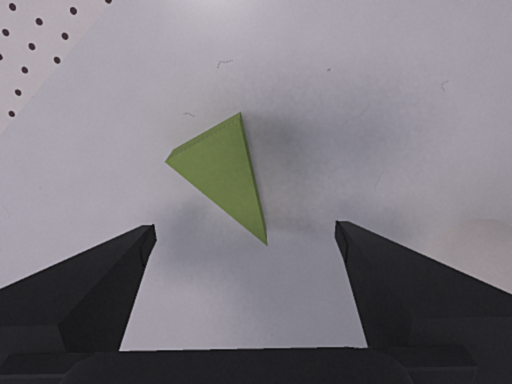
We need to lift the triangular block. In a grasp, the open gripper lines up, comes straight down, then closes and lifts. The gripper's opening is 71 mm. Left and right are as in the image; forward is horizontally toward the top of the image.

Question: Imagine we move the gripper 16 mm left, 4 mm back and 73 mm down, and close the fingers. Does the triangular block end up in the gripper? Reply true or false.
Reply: true

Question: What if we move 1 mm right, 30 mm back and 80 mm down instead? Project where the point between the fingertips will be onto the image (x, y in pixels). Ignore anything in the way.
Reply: (250, 208)

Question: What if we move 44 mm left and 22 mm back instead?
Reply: (142, 276)

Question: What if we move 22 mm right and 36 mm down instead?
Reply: (292, 193)

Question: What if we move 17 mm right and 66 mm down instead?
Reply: (278, 171)

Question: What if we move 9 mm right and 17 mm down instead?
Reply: (265, 210)

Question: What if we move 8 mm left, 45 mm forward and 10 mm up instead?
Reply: (218, 122)

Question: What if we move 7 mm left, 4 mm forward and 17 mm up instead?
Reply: (224, 245)

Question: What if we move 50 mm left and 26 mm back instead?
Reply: (128, 283)
